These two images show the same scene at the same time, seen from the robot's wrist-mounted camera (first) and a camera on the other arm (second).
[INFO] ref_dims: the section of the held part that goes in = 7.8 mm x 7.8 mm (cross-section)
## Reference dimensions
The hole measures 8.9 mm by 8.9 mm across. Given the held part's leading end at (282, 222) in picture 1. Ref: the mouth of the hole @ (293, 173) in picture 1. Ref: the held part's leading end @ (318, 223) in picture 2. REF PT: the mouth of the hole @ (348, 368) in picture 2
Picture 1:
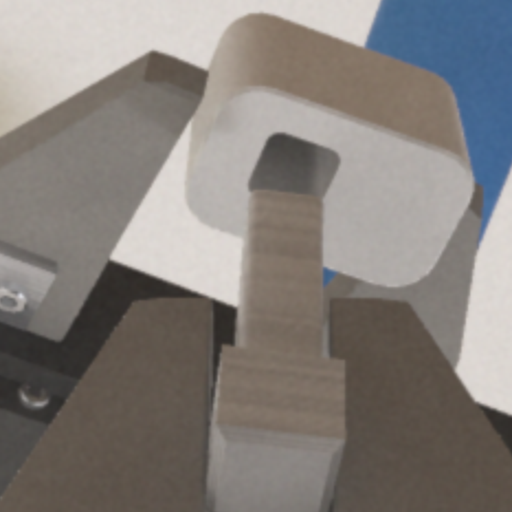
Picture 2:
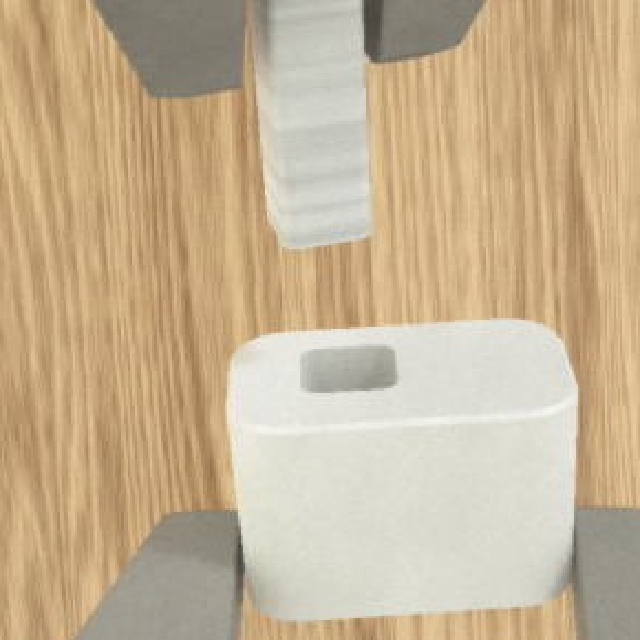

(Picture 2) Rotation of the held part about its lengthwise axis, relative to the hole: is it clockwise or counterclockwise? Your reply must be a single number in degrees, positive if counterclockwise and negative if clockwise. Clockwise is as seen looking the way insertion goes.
13.9
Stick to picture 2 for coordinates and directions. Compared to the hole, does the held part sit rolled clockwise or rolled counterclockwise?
counterclockwise
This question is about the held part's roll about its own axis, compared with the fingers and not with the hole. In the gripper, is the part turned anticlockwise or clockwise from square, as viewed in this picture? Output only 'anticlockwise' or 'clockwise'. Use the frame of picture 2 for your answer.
clockwise
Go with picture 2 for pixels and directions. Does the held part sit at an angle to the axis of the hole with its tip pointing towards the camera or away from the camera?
away
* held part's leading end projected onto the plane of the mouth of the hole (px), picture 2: (328, 363)
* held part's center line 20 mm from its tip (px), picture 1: (277, 350)
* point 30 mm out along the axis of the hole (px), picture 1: (296, 326)
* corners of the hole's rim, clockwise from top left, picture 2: (299, 349), (394, 343), (399, 388), (300, 394)
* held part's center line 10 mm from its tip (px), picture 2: (311, 113)
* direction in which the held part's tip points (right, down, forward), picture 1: [0.08, -0.64, 0.76]
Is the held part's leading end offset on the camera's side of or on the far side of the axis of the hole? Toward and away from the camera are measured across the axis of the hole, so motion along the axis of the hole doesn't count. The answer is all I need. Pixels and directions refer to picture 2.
far side
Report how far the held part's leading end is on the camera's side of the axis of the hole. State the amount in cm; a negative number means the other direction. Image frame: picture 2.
-0.1
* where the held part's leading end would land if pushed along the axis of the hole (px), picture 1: (282, 159)
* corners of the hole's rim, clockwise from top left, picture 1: (271, 128), (345, 153), (314, 217), (243, 192)
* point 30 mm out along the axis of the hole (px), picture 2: (327, 33)
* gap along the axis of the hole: 1.4 cm
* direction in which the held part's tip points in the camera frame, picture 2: [0.03, 0.77, 0.64]
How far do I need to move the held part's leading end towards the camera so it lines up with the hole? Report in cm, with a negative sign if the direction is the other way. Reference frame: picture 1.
-0.2
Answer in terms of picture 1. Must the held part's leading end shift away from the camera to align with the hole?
yes
